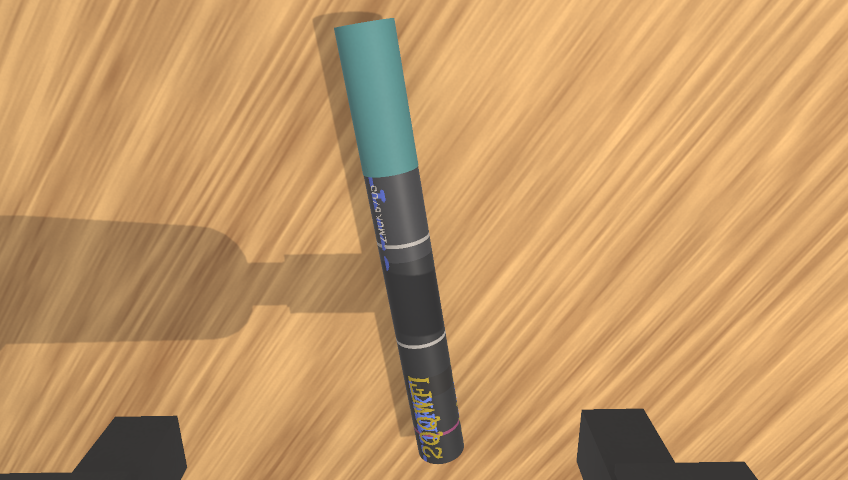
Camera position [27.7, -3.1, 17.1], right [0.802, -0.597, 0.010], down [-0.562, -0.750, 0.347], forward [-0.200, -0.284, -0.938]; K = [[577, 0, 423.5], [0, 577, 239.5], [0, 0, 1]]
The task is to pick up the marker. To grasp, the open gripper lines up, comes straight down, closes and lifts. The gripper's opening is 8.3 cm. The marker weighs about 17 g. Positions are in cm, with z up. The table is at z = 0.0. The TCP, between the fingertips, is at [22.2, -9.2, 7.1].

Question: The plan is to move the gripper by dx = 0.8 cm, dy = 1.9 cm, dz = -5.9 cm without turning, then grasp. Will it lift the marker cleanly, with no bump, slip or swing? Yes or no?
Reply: No
